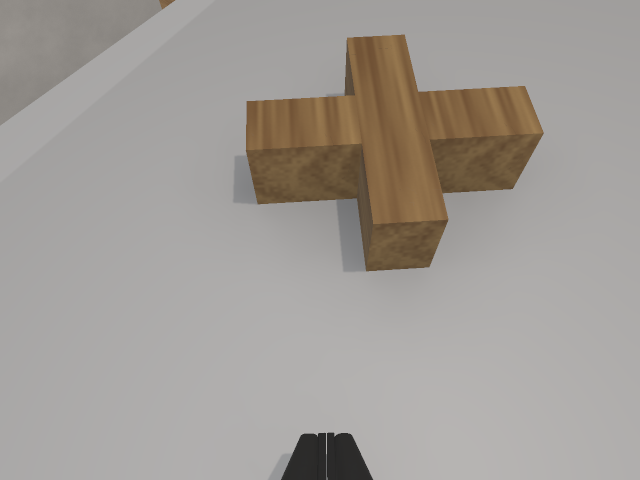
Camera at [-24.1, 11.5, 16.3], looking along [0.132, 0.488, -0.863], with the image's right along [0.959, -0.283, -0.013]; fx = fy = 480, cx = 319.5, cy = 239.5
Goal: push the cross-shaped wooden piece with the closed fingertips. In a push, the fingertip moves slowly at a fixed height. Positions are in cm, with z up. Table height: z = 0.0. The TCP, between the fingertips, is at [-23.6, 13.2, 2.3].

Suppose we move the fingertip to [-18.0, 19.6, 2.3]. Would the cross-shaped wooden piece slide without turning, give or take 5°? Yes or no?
No

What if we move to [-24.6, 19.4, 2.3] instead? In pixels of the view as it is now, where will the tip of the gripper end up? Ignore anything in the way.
[242, 259]

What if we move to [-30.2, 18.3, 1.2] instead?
[85, 348]

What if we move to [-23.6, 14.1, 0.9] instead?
[318, 421]

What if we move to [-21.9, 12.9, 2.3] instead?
[389, 438]
